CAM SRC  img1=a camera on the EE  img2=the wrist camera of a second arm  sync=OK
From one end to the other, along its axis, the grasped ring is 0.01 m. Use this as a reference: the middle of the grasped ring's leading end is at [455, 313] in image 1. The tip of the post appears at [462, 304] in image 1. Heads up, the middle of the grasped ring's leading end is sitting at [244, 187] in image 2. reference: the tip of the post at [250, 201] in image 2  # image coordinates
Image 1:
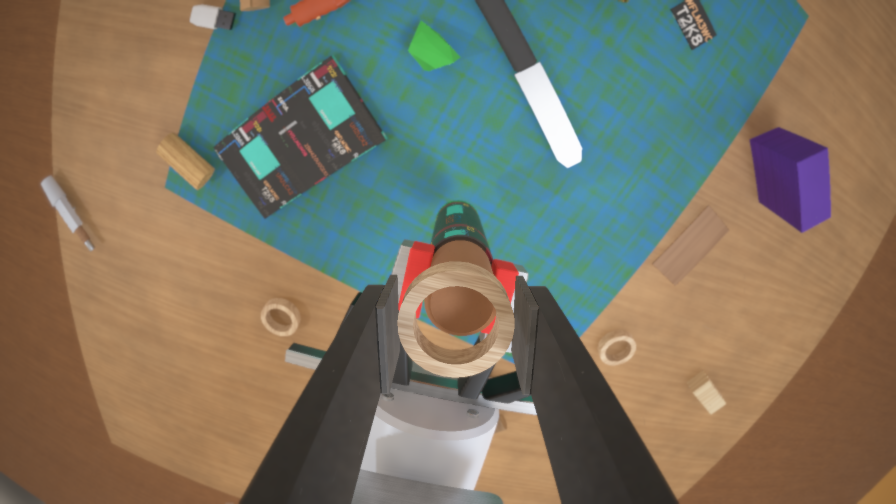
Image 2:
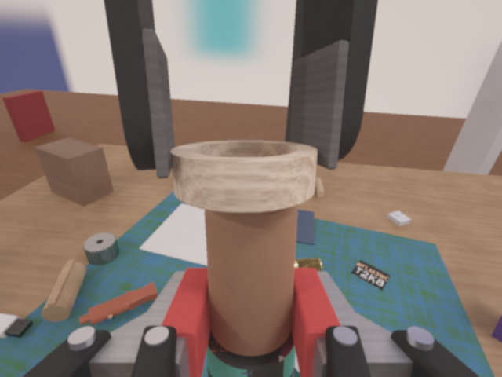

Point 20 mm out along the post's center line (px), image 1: [463, 331]
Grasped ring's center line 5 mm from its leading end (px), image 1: [456, 320]
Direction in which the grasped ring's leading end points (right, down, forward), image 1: [0.01, -0.25, 0.97]
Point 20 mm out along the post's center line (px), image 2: [250, 119]
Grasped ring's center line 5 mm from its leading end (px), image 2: [244, 167]
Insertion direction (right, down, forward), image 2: [0.00, 0.96, 0.29]
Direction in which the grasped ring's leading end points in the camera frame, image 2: [0.00, 0.96, 0.29]
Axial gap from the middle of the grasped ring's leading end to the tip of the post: 4.2 mm
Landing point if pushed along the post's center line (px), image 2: [244, 204]
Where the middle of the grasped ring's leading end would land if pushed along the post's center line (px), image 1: [455, 308]
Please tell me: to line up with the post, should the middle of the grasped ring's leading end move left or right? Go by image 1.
Right
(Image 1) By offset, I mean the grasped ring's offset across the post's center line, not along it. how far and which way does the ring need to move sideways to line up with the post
1.9 mm right
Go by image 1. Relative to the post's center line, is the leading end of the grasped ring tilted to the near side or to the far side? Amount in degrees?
0°
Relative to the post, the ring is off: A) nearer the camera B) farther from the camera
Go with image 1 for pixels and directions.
B
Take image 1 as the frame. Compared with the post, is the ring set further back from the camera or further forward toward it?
Further back
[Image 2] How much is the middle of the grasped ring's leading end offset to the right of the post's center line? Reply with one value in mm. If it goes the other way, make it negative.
-1.5
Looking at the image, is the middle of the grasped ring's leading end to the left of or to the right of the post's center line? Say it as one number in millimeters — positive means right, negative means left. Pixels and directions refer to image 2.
-1.5
